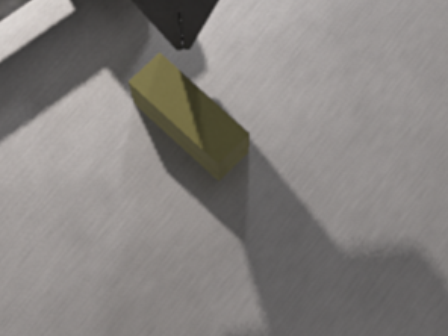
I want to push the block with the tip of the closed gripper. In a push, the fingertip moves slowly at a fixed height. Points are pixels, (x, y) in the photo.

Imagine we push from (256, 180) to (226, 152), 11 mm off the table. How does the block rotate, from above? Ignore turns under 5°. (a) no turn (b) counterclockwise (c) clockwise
a
